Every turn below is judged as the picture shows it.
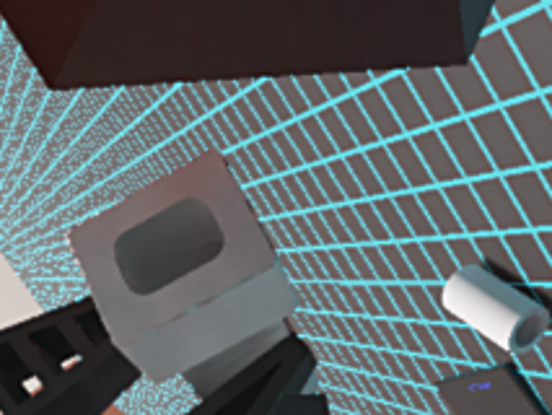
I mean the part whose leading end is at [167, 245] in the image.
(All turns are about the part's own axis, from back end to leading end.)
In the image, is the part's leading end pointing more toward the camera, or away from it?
toward
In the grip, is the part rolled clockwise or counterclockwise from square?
clockwise
